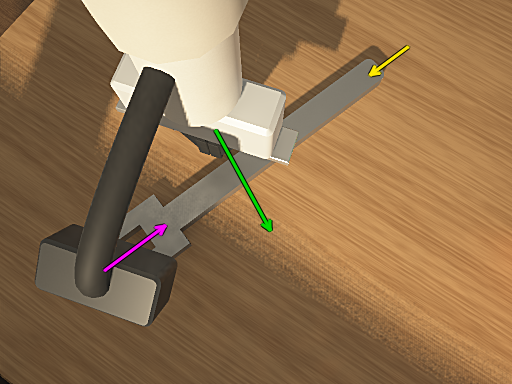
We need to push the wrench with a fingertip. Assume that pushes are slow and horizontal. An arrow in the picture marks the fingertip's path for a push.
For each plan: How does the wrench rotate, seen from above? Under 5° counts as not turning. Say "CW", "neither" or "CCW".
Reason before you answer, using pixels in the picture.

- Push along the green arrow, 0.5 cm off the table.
Center of mass: (243, 168)
Path: (216, 130) to (270, 229)
Looking along the push, its line passes 0.5 cm right of the center of mass.
Pushing on the right turns it counterclockwise.
Answer: CCW
